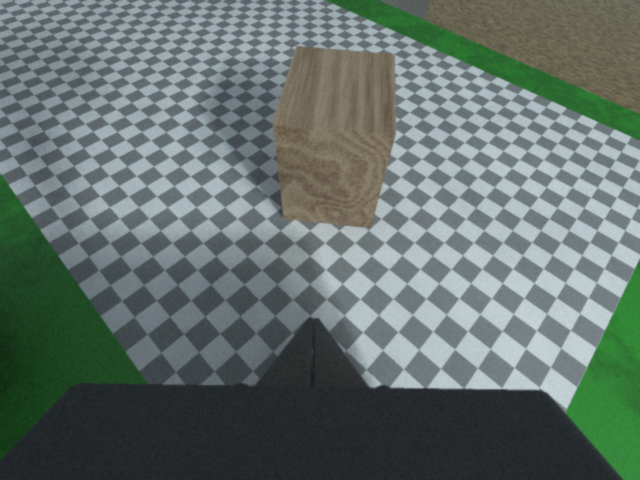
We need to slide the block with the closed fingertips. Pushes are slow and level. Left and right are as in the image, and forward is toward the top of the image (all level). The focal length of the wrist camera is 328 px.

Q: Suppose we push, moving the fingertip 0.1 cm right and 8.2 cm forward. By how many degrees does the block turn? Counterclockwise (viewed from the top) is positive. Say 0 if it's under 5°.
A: -12

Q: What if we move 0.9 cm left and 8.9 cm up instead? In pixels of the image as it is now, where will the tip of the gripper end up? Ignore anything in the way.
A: [274, 184]

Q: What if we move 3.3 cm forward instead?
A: [314, 258]

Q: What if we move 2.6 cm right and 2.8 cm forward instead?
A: [367, 268]
